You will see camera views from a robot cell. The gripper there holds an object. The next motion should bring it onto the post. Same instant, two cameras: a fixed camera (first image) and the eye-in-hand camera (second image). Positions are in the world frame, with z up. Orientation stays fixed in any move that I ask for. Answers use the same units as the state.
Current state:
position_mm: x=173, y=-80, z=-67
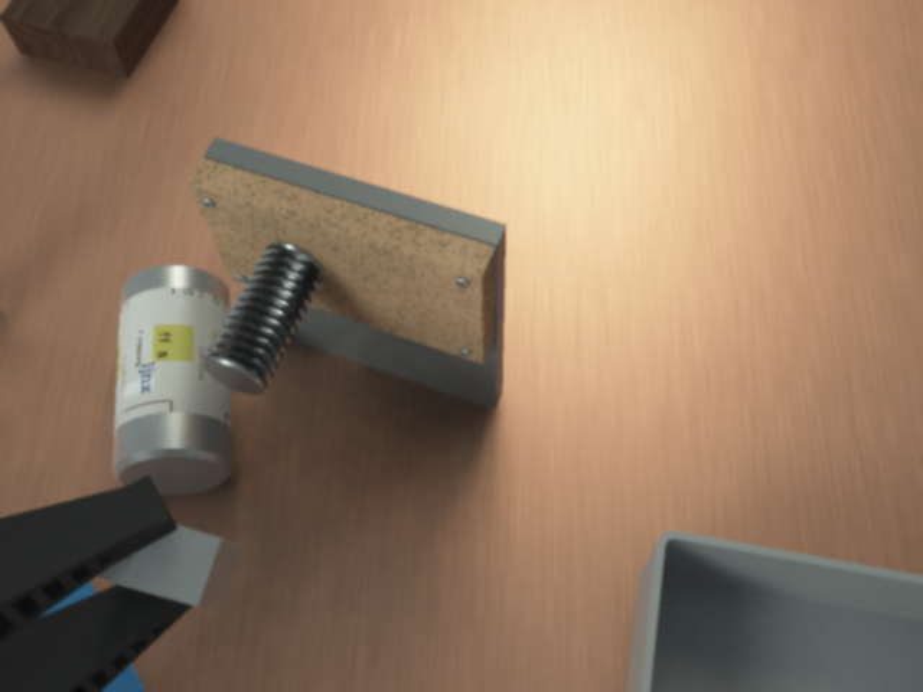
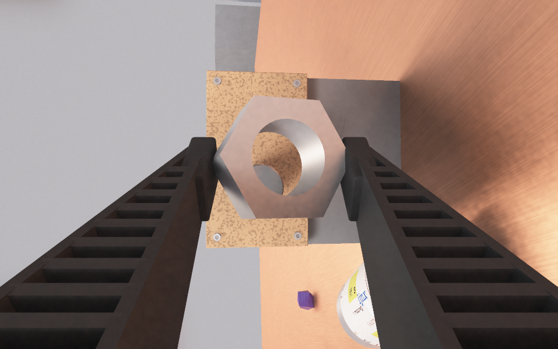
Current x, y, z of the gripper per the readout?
x=173, y=-80, z=-67
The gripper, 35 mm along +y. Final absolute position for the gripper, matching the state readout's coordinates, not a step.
x=173, y=-45, z=-67
